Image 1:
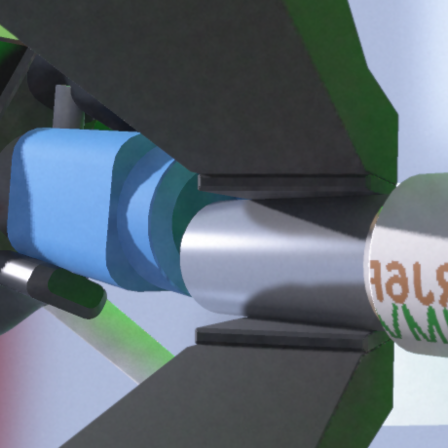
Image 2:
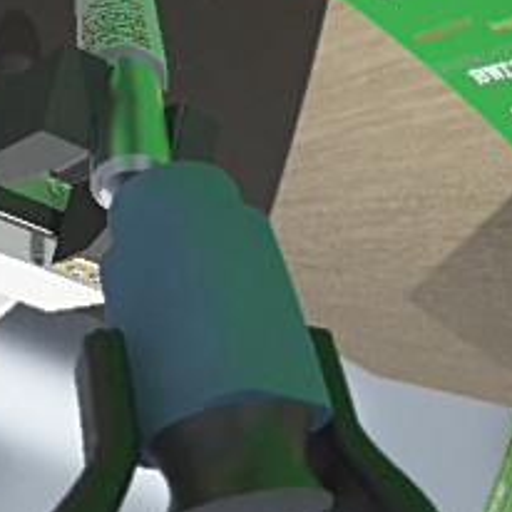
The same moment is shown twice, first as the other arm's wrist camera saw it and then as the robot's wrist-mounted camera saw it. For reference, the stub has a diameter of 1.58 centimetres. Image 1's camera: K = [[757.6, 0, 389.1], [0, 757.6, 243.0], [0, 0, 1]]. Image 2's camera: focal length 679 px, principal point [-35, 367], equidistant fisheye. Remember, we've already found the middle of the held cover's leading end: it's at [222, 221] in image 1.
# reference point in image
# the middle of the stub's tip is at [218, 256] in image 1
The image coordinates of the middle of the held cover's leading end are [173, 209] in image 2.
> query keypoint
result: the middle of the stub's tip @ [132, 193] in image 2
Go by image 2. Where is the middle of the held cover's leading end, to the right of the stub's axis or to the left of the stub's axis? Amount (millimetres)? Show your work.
Leading end at [173, 209], stub at [132, 193]
Gap along the axis ≈ 5.2 mm
Pushed straight on, it lands at [170, 188]
Its miss has a component of 38.4 px right
Scale that way ≈ 5.37 px/mm
Offset = 38.4 / 5.37 = 7.2 mm
Answer: 7.2 mm right

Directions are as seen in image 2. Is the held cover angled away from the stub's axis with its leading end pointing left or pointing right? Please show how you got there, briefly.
Leading end at [173, 209]
50 mm back along its center line: [237, 474]
If it were straight, that would be at [192, 476]
The difference has a component of 45.3 px right
At about 6.97 px/mm, that's 45.3 / 6.97 = 6.5 mm
Its rear end leans asin(6.5 / 50) = 7° that way, so its leading end points left
Answer: left

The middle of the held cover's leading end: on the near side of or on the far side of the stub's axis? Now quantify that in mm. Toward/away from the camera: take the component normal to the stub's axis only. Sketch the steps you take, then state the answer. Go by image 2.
Image 2: leading end at [173, 209], stub at [132, 193]
Image 1: leading end at [222, 221], stub at [218, 256]
Let g be the gap along the axis, d the offset away from image 2's camera, and s the offset to the right in image 2
s ≈ 7.2 mm
In image 2 it looks 3.2 mm out along the axis: 0.71 g + 0.7 d - 0.03 s = 3.2
In image 1 it looks -5.3 mm across the axis (down is positive): -0.62 d - 0.79 s = -5.3
Solving: g = 5.4 mm, d = -0.6 mm
Answer: 0.6 mm to the near side

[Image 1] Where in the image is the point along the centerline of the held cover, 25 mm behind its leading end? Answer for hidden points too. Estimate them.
[136, 206]

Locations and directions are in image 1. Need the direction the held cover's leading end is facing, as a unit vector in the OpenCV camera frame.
[0.74, 0.12, -0.66]

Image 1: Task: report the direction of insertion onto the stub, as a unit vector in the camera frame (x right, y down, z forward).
[0.79, 0.01, -0.62]

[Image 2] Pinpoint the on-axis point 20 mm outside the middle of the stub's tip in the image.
[137, 278]

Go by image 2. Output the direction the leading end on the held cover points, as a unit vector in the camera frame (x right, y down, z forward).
[-0.02, -0.86, 0.50]

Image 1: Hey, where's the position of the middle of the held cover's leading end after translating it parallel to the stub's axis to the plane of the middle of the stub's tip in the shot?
[245, 221]

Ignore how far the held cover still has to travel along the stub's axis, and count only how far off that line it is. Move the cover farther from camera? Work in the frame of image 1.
No

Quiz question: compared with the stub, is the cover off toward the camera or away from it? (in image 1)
Away from it
